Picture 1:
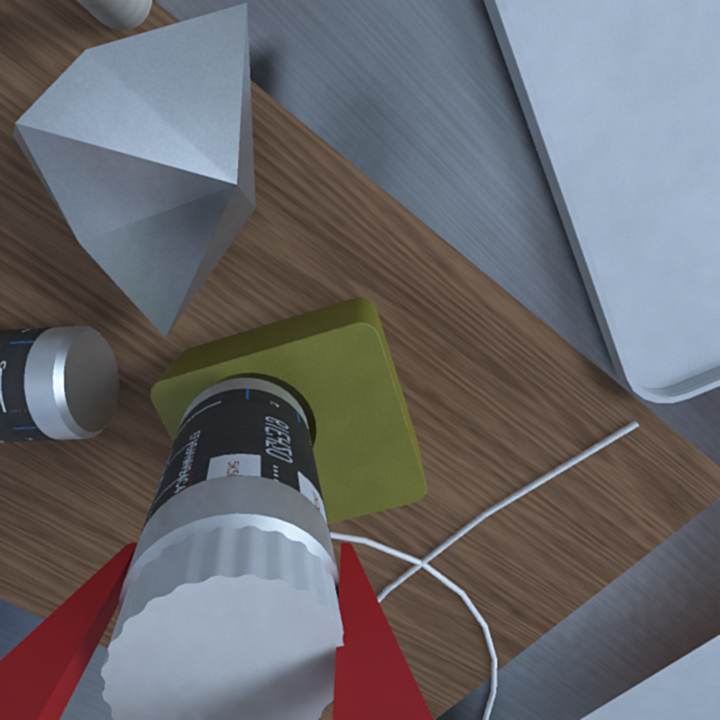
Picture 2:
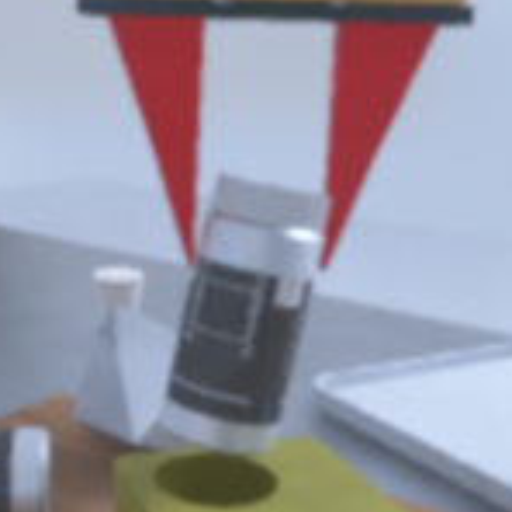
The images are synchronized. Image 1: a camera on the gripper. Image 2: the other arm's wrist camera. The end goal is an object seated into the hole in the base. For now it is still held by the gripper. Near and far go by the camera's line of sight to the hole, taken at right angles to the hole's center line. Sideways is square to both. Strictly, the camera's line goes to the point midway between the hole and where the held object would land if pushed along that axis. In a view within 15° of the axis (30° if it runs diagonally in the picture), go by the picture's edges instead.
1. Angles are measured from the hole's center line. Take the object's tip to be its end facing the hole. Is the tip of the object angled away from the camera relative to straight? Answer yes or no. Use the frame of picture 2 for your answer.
no
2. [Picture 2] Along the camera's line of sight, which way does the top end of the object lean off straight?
Away from the camera
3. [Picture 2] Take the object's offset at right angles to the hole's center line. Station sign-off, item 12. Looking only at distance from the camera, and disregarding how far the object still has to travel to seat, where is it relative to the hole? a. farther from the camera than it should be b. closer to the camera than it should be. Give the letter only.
a
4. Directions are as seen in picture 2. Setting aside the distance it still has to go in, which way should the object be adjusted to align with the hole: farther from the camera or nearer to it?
Nearer
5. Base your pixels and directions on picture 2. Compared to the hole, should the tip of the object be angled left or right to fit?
Right.
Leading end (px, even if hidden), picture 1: (245, 434)
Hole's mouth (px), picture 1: (255, 428)
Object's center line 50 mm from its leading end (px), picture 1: (239, 530)
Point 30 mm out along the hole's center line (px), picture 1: (236, 480)
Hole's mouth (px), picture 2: (215, 478)
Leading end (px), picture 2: (215, 436)
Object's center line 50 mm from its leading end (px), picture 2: (248, 294)
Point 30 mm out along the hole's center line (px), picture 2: (219, 394)
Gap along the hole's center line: 13 mm
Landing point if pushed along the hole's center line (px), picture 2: (213, 471)
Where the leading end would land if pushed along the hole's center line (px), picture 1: (253, 414)
